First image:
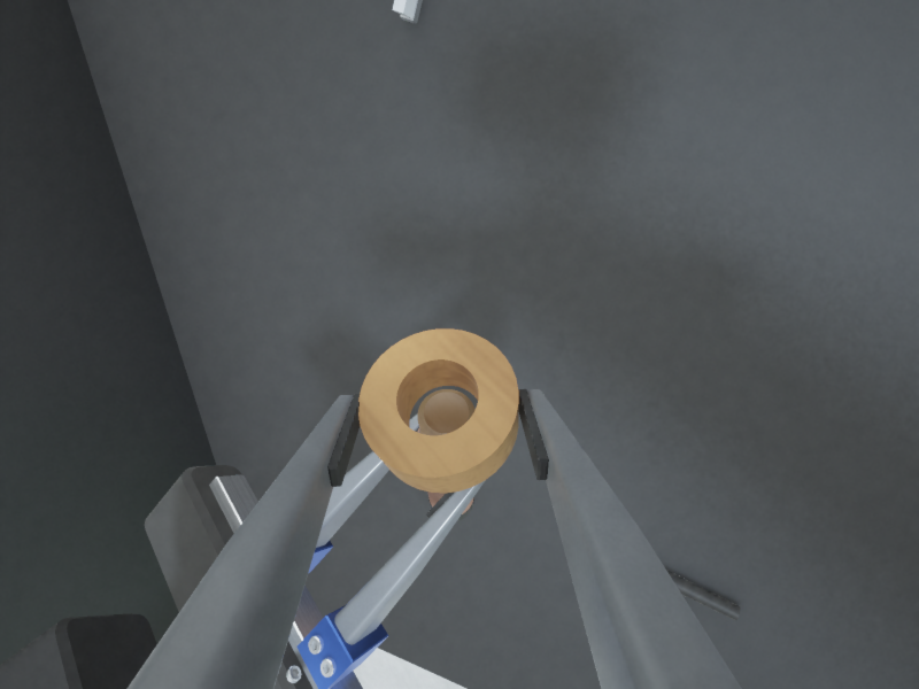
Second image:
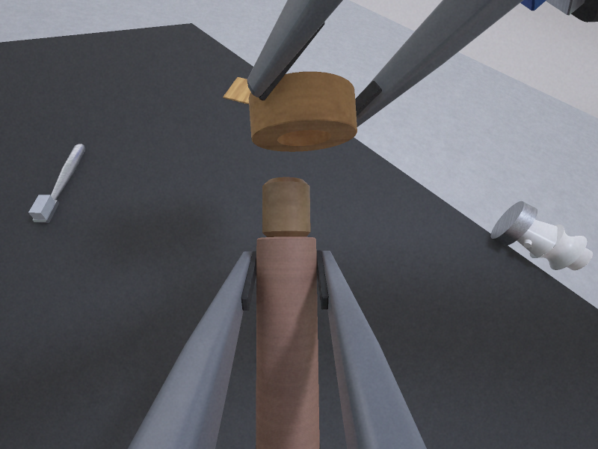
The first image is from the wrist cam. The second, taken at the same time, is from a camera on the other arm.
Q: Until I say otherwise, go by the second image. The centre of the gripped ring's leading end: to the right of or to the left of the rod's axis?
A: right

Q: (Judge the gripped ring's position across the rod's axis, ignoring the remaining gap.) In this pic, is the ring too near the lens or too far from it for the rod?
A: Too near

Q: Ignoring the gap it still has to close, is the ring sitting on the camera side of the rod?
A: Yes

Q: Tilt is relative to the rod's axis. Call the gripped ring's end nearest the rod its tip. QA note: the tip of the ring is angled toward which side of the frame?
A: Right

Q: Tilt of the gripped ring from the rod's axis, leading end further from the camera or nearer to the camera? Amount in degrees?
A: 6 degrees further

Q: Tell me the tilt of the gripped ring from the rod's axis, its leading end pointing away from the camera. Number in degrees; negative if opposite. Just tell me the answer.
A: 6
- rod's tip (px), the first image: [446, 412]
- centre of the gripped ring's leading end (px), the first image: [446, 419]
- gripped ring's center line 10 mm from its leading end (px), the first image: [439, 402]
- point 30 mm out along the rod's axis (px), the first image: [443, 359]
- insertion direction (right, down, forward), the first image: [0.00, 0.55, 0.83]
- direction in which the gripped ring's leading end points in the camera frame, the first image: [0.12, 0.53, 0.84]
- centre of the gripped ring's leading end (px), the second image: [304, 138]
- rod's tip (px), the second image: [286, 181]
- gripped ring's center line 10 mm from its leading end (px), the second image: [302, 110]
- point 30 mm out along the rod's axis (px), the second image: [285, 103]
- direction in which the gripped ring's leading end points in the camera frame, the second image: [0.07, 1.00, 0.02]
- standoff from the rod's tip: 14 mm
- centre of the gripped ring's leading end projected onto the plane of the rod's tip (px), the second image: [304, 178]
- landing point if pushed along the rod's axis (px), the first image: [447, 439]
